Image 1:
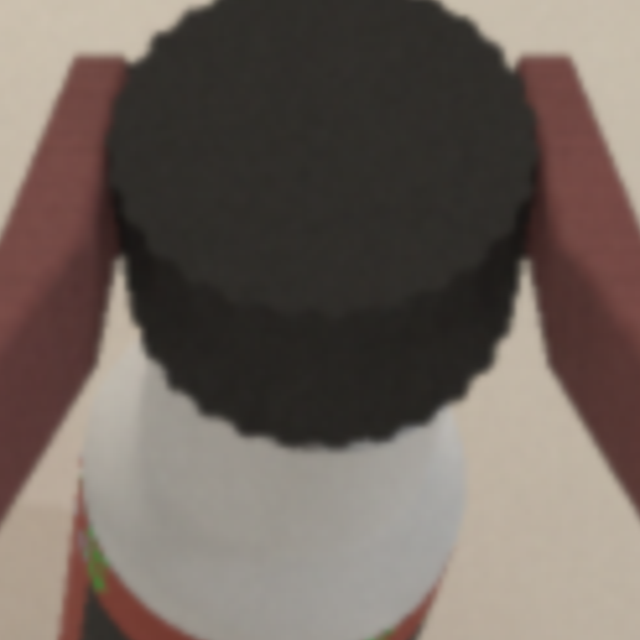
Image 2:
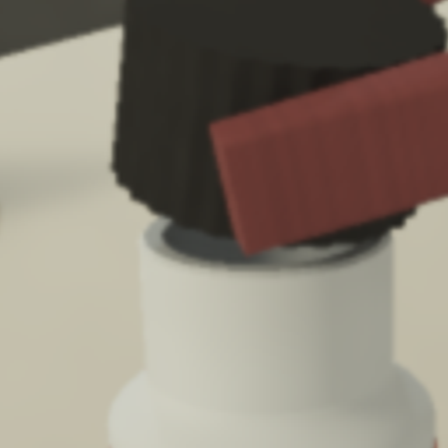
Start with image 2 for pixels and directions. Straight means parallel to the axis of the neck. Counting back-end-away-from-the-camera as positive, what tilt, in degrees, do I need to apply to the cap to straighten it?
7.5 degrees

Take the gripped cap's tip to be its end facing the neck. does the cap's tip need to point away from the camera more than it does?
no

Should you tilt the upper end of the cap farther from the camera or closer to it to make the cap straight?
farther

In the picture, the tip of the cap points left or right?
left

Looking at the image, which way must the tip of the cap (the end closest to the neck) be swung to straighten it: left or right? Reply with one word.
right

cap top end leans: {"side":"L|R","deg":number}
{"side":"R","deg":8.6}
